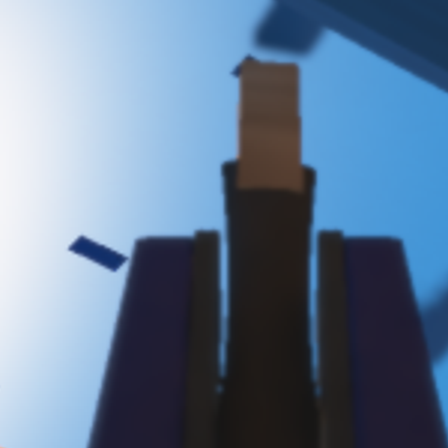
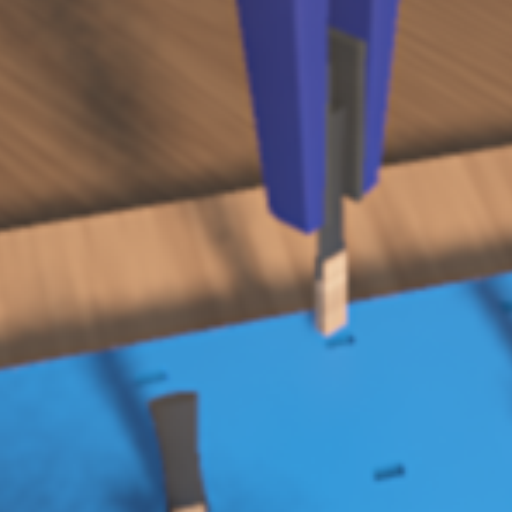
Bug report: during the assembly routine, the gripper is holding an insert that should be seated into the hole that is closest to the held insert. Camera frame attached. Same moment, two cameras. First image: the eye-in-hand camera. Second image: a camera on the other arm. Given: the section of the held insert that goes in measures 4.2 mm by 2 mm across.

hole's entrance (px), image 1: (265, 78)
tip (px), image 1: (268, 71)
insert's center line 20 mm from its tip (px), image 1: (269, 259)
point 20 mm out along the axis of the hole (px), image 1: (243, 285)
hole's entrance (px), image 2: (338, 339)
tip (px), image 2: (331, 327)
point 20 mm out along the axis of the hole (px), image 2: (343, 247)
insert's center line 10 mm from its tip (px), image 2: (330, 276)
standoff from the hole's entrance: 1.3 mm
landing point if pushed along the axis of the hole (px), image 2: (330, 332)
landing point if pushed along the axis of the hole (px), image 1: (270, 60)

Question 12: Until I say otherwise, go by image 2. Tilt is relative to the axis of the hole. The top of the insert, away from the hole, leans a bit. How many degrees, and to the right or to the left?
3° to the left

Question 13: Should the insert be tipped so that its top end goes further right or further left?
right

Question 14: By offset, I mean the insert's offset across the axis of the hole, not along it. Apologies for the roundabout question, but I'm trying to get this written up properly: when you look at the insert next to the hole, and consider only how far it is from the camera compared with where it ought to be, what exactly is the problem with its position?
It's too far from the camera

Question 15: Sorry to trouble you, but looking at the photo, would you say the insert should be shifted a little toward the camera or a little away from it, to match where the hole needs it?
toward

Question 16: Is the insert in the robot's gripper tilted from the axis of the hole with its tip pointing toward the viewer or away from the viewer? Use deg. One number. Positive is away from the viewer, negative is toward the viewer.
-7

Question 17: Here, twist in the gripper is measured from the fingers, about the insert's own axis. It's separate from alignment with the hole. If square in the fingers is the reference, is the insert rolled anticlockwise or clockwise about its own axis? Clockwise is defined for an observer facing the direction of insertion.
clockwise

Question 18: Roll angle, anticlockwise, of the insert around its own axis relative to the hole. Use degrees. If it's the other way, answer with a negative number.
28
